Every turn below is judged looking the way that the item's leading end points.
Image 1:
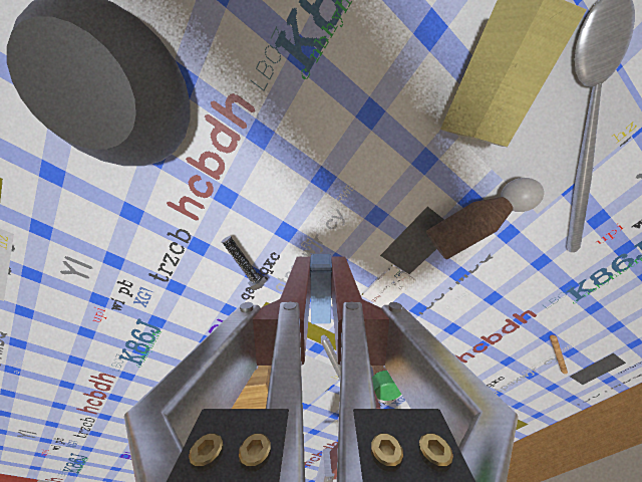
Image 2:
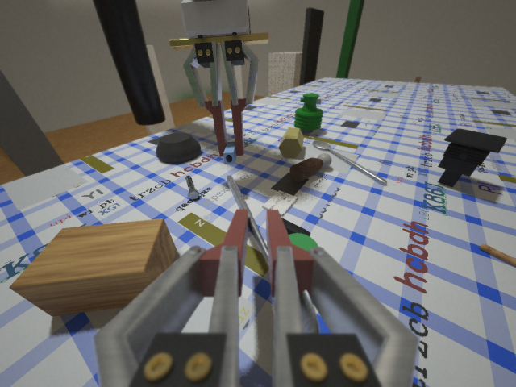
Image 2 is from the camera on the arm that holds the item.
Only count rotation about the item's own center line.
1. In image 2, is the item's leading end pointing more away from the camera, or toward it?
Away
